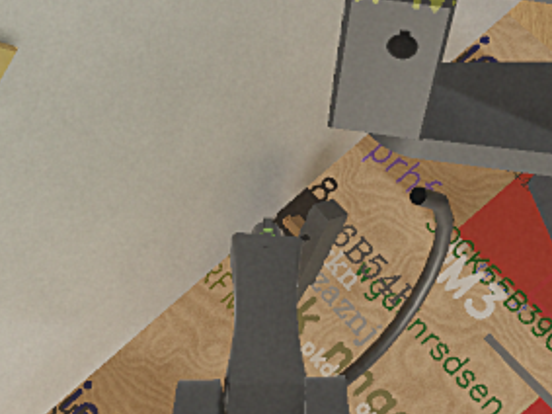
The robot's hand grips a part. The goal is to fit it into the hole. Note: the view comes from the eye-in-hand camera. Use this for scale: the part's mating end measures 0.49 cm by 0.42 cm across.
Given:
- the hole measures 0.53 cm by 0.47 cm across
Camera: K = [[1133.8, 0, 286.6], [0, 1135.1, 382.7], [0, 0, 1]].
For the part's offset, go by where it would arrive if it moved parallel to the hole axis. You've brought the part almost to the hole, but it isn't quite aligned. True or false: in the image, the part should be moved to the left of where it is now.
False
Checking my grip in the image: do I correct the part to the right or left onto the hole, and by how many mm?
Right, 16.1 mm
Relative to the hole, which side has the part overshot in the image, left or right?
Left
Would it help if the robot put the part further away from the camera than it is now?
No
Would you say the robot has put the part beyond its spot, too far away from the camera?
Yes
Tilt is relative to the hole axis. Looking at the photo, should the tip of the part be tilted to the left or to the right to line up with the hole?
To the right.
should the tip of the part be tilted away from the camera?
no
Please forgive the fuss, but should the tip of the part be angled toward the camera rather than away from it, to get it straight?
Yes
